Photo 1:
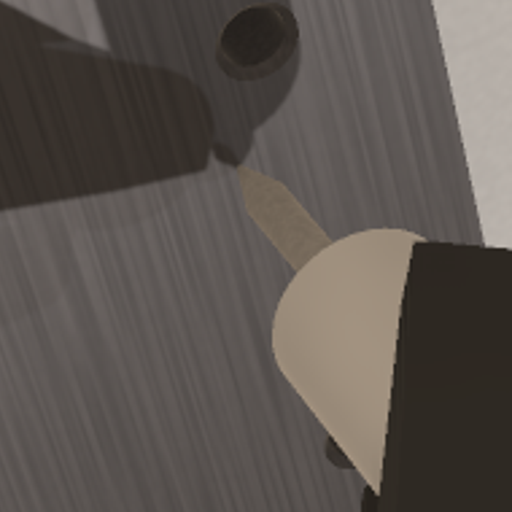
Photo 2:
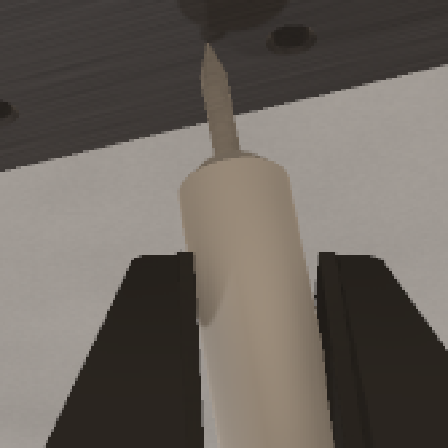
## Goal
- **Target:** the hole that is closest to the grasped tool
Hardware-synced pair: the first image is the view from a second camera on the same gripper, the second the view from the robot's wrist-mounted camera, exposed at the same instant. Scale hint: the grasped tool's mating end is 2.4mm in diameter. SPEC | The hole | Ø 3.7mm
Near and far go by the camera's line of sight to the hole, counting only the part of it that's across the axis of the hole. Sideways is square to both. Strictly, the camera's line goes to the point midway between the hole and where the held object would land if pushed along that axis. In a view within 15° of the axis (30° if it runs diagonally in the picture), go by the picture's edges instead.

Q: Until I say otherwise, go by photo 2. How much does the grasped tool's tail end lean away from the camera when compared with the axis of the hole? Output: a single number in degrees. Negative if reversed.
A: +1
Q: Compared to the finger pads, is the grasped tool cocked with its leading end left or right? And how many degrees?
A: 7 deg left
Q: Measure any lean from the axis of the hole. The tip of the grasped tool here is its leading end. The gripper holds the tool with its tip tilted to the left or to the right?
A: The tip is tilted to the left.
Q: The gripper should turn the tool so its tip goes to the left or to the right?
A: So the tip goes to the right.
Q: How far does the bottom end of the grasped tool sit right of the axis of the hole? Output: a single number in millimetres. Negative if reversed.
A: -8
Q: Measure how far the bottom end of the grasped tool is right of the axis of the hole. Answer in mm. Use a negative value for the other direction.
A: -8
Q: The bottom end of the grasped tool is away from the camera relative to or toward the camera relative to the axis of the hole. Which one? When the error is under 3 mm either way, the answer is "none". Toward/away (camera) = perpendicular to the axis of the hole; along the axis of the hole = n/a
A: none
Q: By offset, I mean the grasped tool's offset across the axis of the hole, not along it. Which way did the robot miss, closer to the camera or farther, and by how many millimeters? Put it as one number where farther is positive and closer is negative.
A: -1 mm
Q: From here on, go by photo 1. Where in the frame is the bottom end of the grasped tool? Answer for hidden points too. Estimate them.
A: (239, 168)
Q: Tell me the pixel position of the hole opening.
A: (256, 41)
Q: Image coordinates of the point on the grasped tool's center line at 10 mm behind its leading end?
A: (315, 258)
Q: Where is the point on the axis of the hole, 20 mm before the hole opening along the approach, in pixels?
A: (416, 249)
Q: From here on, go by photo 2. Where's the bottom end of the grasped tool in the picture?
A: (207, 44)
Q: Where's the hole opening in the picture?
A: (290, 40)
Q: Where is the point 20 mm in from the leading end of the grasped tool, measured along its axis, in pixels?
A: (240, 227)
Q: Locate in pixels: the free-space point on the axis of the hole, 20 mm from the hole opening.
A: (313, 223)
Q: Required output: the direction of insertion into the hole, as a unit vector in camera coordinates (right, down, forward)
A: [-0.05, -0.86, 0.50]
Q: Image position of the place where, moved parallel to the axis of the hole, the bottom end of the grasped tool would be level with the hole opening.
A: (207, 43)
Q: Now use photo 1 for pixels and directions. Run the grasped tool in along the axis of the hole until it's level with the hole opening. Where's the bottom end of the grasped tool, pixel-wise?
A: (238, 166)
